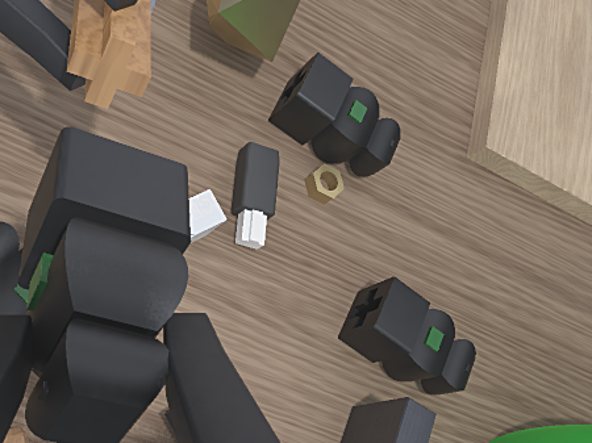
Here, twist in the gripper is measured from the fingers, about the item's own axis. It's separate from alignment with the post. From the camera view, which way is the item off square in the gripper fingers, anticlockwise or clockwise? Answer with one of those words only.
clockwise

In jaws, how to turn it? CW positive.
-23°

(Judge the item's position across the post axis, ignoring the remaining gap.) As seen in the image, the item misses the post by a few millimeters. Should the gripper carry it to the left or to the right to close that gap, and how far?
To the left, 0.7 mm

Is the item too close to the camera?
Yes.

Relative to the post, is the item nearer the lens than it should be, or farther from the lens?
Nearer

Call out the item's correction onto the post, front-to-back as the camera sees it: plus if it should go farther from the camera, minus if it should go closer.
+2.2 mm
